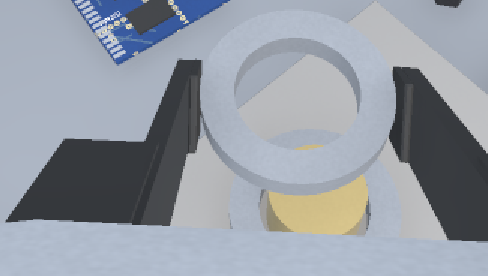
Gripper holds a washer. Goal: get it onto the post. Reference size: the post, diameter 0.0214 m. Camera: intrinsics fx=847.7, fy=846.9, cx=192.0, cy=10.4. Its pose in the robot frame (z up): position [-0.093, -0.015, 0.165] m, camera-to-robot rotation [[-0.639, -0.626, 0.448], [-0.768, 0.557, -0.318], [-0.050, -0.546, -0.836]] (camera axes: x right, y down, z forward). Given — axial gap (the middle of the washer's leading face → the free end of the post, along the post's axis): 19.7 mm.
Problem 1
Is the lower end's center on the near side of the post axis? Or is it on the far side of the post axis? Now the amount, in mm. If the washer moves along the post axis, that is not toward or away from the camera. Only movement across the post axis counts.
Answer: 9.3 mm to the far side

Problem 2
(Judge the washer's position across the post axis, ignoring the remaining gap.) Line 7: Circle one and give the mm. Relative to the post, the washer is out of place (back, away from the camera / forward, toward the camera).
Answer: Back, away from the camera, 9.3 mm

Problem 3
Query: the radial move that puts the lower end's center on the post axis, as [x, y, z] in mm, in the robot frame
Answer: [-11.5, 2.9, 0.0]

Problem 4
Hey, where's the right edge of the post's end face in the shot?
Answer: (367, 199)

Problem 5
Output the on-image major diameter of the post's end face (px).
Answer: 101

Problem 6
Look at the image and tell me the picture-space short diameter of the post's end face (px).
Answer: 92

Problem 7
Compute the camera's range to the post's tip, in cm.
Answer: 18.9 cm

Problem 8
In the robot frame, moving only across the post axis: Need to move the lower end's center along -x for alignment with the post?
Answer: Yes

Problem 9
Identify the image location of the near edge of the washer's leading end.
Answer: (280, 194)

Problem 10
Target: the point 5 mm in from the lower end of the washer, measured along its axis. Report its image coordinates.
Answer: (296, 94)

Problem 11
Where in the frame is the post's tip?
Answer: (317, 190)

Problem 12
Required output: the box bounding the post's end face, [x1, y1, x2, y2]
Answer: [268, 145, 367, 239]
